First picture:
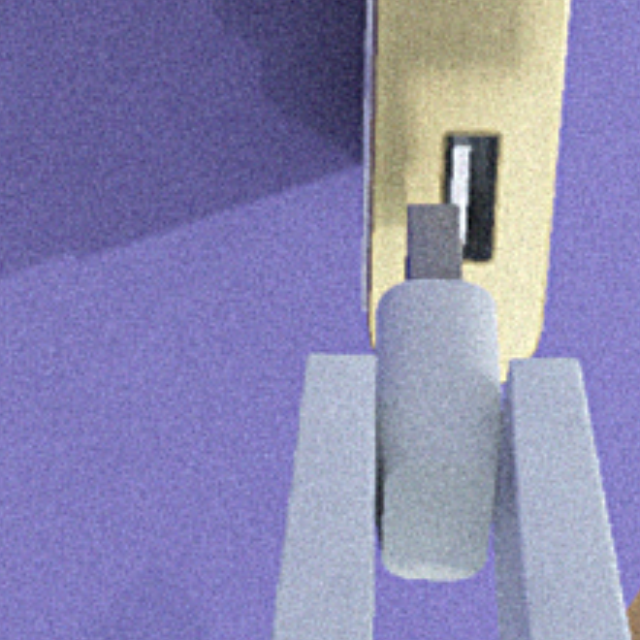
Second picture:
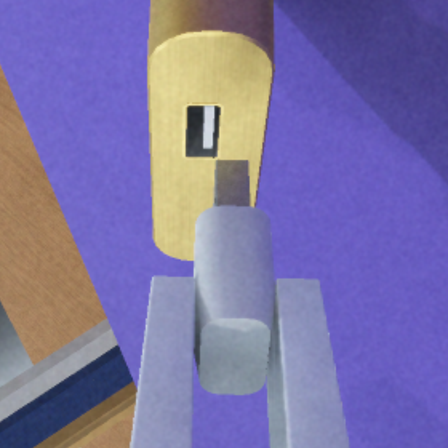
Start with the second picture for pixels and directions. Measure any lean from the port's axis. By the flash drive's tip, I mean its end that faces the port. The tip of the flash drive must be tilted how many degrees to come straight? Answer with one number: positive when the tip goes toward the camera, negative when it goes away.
+18°
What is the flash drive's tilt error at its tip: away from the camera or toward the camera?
The tip is off by 18° away from the camera.
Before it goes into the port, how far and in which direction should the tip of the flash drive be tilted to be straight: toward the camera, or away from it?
18° toward the camera
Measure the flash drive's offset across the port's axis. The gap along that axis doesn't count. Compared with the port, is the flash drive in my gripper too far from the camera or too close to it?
It's too close to the camera.
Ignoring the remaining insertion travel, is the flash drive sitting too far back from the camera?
No.
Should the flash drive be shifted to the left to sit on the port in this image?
Yes
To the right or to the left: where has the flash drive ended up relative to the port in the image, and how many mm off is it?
To the right, 4 mm
